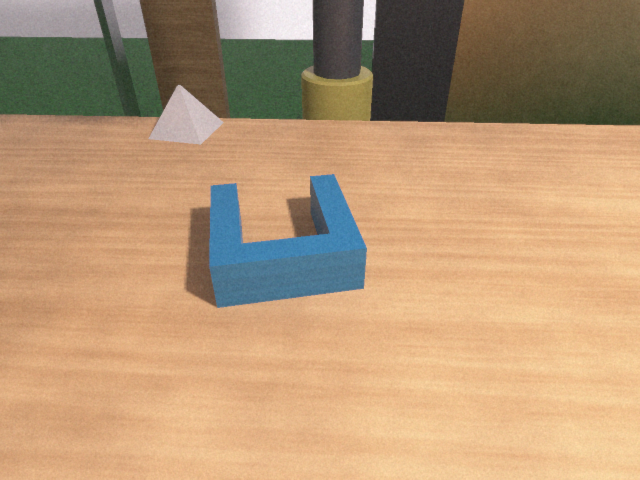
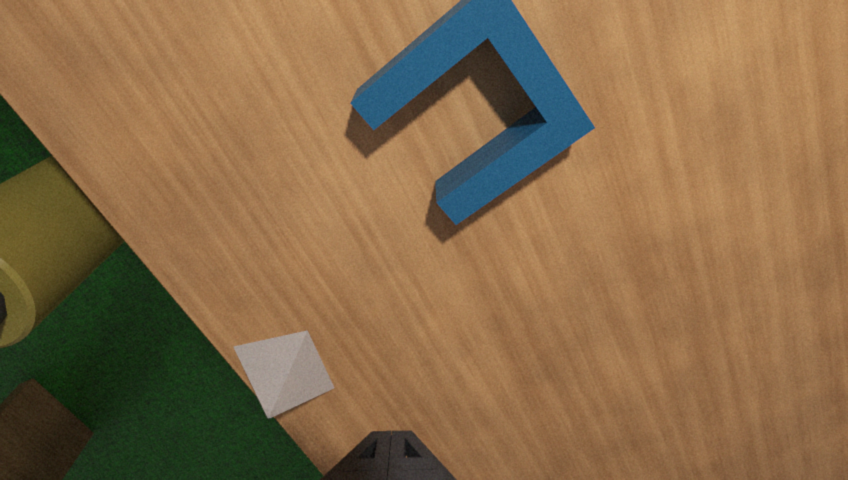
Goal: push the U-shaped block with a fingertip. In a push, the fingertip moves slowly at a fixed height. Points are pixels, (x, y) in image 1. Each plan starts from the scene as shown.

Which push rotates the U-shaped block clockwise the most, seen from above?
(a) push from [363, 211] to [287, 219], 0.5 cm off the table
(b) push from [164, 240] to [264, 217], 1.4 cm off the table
(b)

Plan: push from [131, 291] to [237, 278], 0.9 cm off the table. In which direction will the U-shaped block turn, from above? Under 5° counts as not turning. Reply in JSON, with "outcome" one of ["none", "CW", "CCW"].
{"outcome": "CCW"}

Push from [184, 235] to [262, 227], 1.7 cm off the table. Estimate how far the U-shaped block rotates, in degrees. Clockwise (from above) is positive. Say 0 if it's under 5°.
23

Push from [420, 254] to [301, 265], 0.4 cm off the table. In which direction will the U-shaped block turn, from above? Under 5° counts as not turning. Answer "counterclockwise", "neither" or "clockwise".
clockwise

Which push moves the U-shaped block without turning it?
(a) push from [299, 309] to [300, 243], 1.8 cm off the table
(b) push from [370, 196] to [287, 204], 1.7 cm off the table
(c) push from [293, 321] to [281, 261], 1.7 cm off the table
(c)
